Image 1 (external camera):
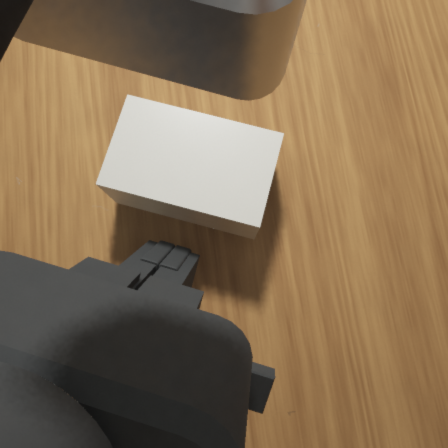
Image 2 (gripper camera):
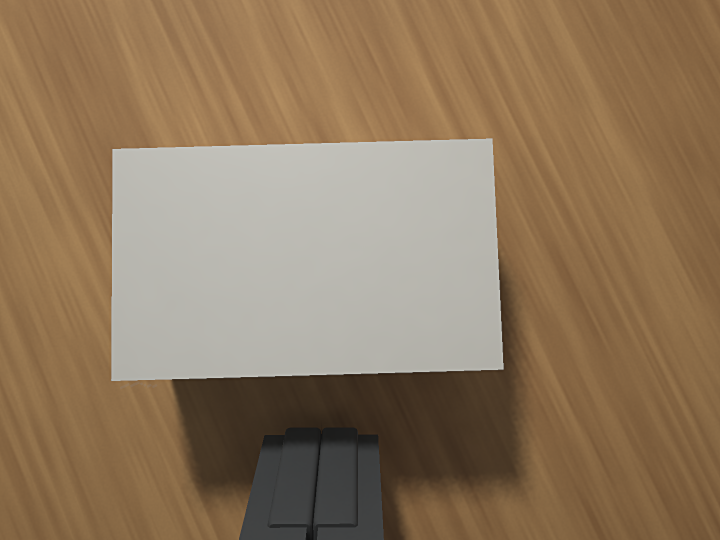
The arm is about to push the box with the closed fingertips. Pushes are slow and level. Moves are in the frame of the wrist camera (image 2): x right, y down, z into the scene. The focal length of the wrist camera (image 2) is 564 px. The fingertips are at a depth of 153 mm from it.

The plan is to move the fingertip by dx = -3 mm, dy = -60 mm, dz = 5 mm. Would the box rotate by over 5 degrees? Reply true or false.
false

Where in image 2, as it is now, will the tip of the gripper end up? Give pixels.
(313, 241)

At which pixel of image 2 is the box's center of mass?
(312, 264)
